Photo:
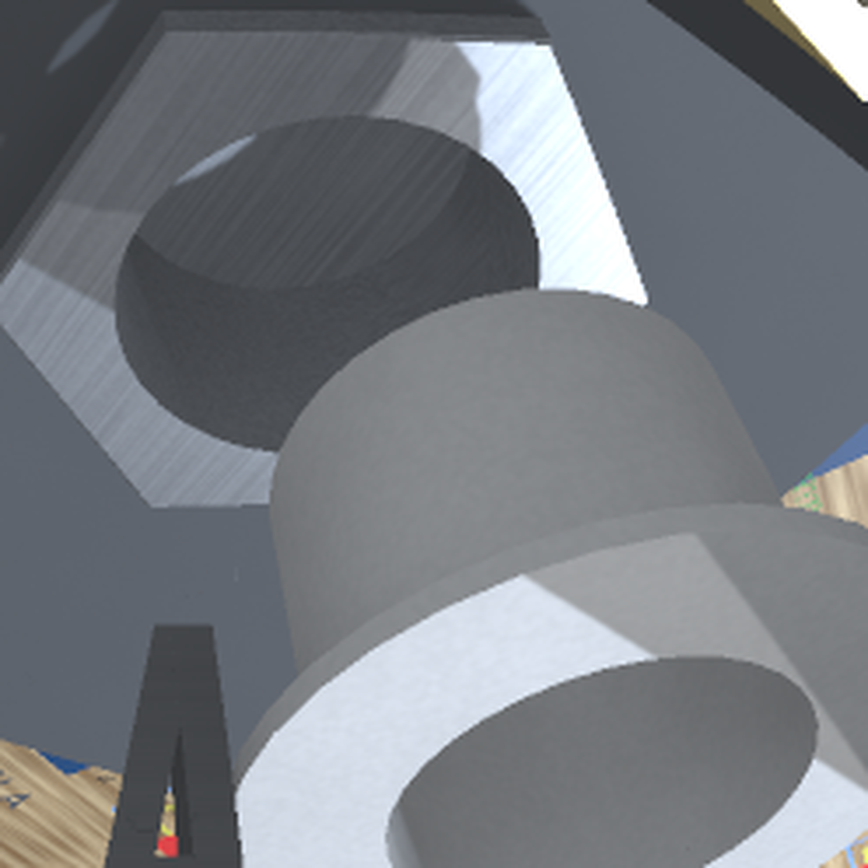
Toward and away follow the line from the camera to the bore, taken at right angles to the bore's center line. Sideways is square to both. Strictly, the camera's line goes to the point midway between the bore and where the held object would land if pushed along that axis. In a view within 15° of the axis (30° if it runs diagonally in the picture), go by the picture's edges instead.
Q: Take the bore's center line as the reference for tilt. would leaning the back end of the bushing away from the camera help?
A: yes

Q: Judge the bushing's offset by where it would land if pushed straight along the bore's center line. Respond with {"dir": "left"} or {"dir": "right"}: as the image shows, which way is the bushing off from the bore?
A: {"dir": "right"}

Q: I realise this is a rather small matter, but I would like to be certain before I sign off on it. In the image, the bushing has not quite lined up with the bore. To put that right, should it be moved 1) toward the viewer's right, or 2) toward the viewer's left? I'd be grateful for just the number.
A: 2

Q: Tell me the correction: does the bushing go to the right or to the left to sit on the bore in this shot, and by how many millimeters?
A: To the left, 10.1 millimeters

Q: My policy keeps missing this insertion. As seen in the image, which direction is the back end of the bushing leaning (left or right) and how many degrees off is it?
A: Right, 2 degrees

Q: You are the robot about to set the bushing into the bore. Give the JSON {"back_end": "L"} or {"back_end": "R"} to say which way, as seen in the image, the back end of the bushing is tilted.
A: {"back_end": "R"}

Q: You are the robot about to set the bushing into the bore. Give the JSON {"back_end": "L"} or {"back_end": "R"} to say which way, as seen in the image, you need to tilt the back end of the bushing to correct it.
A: {"back_end": "L"}
